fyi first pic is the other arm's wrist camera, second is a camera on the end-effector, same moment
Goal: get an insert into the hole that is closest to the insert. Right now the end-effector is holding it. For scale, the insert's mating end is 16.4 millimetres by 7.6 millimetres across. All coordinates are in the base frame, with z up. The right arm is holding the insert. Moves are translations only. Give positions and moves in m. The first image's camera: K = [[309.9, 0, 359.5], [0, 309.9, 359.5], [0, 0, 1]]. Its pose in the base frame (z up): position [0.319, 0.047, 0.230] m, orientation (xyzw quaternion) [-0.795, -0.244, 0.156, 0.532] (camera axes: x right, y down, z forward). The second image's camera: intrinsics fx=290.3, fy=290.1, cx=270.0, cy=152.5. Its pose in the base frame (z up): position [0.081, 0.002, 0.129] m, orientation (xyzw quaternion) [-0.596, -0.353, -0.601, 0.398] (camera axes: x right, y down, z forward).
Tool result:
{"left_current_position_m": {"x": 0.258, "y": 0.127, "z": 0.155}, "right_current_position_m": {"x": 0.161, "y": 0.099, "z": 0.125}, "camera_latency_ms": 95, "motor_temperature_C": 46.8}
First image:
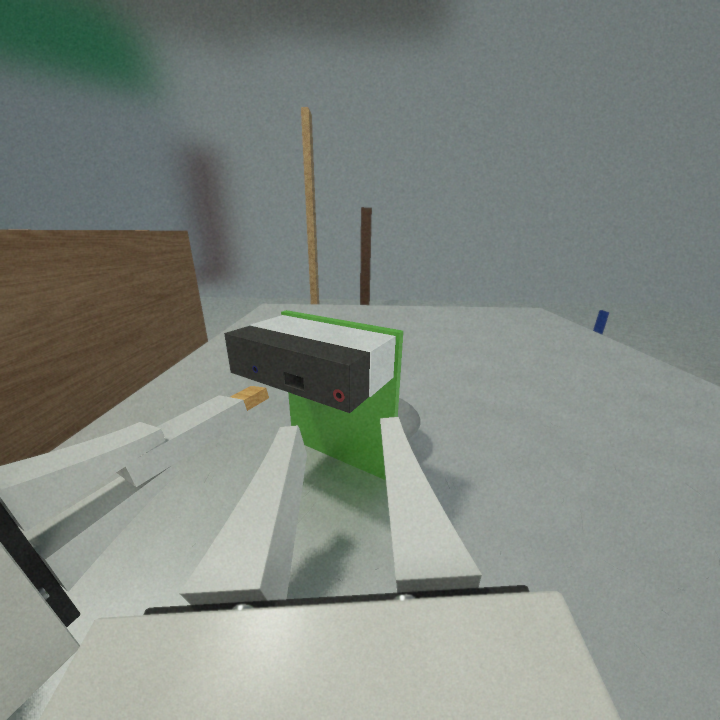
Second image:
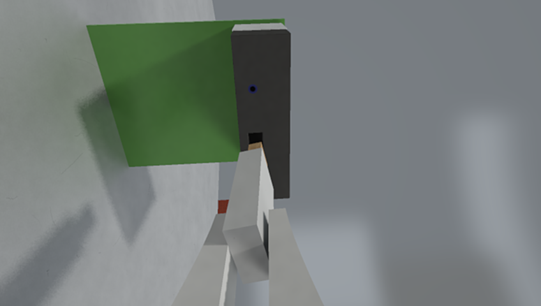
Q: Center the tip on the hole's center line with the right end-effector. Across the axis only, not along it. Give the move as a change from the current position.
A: {"x": 0.006, "y": 0.000, "z": -0.001}
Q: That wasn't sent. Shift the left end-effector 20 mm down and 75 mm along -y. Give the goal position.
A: {"x": 0.258, "y": 0.052, "z": 0.135}
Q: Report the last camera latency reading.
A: 95 ms
